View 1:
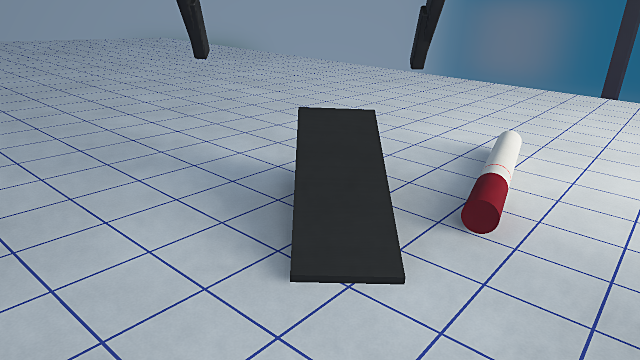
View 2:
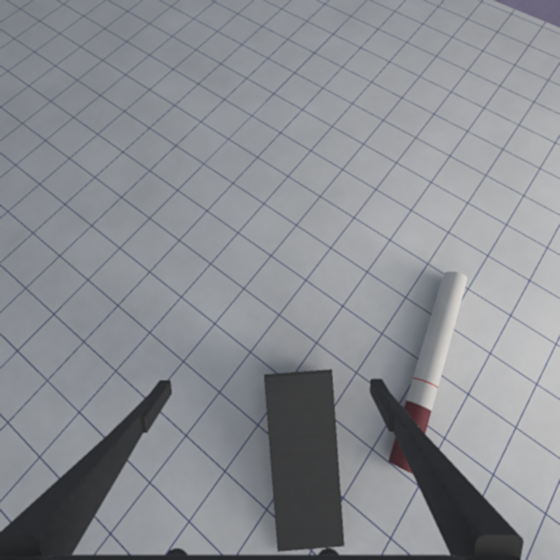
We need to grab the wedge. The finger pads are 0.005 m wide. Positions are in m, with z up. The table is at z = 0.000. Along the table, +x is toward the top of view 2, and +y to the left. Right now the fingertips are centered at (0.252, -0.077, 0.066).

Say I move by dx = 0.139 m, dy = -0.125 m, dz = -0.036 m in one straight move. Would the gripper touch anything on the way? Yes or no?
No

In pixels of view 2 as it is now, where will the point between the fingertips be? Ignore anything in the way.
(438, 191)

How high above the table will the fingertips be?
0.030 m

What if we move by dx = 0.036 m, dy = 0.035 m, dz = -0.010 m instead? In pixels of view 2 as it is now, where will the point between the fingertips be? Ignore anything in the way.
(211, 321)

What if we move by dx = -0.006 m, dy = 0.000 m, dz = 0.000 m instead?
(270, 399)

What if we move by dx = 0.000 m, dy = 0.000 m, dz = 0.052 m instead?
(263, 388)

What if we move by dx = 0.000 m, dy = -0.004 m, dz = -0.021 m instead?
(278, 385)
